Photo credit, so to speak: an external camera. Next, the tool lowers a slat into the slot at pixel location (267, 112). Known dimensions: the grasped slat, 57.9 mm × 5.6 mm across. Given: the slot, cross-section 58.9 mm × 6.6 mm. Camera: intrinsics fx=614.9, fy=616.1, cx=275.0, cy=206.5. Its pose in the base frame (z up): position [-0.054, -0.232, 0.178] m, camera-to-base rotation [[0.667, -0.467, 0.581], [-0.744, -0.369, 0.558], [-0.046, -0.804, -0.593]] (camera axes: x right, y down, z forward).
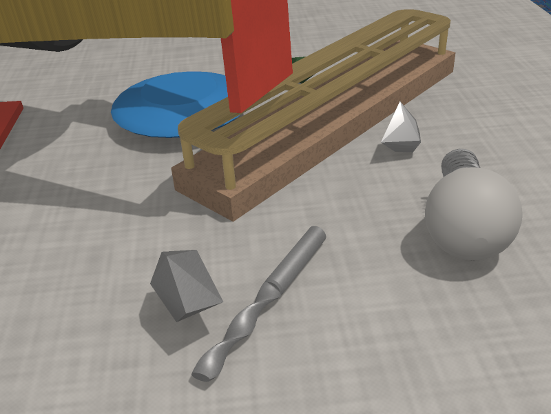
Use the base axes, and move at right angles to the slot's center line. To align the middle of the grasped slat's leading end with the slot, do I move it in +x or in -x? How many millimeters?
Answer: +x, 4.8 mm

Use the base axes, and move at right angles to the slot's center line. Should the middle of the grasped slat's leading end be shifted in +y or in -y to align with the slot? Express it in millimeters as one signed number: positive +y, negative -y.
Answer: 2.9

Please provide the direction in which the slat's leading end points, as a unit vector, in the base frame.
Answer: [-0.08, -0.12, -0.99]

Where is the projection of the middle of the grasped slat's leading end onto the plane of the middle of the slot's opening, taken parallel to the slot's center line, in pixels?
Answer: (265, 118)

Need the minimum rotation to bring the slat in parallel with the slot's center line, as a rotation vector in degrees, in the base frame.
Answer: [7, -4, 0]

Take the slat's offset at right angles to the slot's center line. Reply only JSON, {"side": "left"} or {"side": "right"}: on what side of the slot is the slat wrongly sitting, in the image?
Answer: {"side": "left"}

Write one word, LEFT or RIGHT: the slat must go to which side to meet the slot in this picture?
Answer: RIGHT

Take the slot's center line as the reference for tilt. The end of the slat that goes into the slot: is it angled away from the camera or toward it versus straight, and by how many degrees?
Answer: Toward the camera, 8°

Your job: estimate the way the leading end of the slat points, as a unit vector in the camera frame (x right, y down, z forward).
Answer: [0.08, 0.88, 0.48]

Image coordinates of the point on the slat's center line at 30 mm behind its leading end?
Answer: (257, 26)

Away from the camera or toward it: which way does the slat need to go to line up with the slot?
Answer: away

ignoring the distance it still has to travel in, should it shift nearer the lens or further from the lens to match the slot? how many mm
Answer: further from the lens, 5.5 mm

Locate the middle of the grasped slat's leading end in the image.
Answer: (263, 91)

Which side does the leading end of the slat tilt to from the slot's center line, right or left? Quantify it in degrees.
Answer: Right, 2°

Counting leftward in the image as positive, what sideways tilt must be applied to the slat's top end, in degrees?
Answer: -2°

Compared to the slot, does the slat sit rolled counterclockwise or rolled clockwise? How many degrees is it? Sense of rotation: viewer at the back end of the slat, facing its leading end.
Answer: Counterclockwise, 18°
